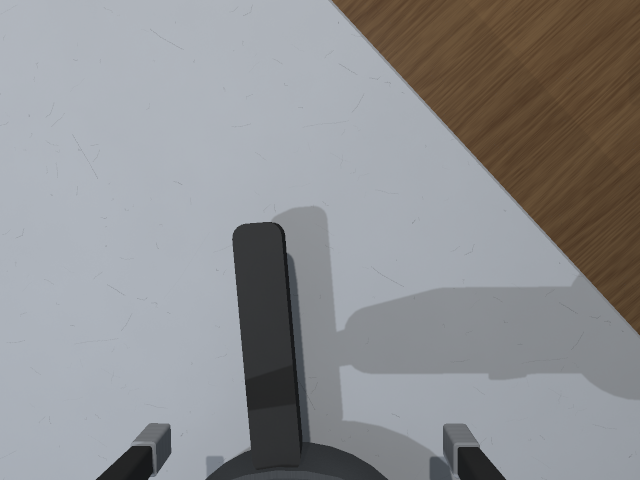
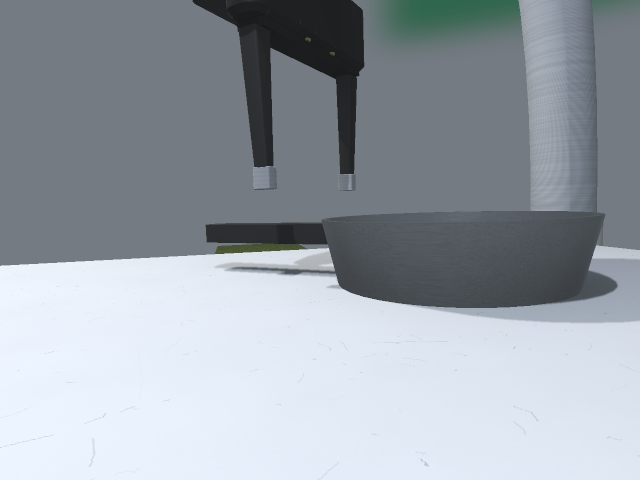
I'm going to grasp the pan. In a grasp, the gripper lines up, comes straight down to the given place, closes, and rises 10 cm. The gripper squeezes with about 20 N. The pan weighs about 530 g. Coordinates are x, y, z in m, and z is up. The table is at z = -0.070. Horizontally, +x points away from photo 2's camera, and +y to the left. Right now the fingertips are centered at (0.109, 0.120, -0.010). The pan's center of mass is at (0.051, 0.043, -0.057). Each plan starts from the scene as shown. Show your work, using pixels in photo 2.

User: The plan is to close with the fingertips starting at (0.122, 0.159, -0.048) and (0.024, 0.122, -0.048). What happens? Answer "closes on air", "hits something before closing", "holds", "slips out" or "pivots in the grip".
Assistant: Open fingertips: (266, 240) and (310, 254)
Their height above the table: 0.022 m
Way in: a finger hits the pan at (256, 223).
Answer: hits something before closing

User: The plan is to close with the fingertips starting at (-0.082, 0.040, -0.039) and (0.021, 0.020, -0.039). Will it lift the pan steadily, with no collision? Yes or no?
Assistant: Open fingertips: (563, 257) and (492, 232)
Their height above the table: 0.031 m
Way in: clear.
The fingers overlap it by 0.009 m from their tips.
Width at the pads: 0.009 m
Once gripped, the pads press on it about 15° from head-on.
Weight: about 530 g
Center of mass: (437, 258), 0.080 m horizontally from the middle of where it's gripped
That's more twist than the pads can resist.
Answer: No
